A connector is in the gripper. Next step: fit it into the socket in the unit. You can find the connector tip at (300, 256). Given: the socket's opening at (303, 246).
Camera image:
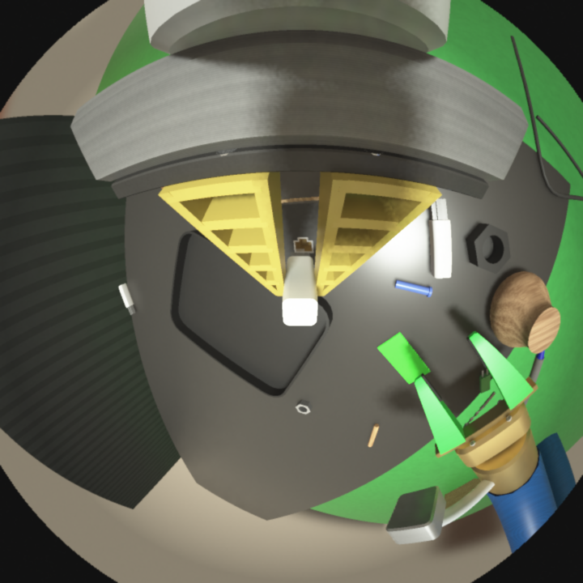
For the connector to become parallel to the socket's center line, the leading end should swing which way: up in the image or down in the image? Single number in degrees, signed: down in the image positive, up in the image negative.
3

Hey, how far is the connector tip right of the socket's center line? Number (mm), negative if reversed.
3.5

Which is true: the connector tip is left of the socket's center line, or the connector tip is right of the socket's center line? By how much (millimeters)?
right, 3.5 mm

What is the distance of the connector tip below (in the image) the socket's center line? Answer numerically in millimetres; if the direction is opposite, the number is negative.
0.8

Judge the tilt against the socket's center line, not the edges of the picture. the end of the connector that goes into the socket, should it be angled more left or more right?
right

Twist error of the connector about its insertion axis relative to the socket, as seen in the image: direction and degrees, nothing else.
clockwise 6°

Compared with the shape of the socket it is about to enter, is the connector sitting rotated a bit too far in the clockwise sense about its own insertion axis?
Yes

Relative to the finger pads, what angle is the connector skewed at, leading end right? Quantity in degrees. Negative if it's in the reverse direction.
0
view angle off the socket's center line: 25°
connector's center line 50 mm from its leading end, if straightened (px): (264, 296)
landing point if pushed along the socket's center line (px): (308, 248)
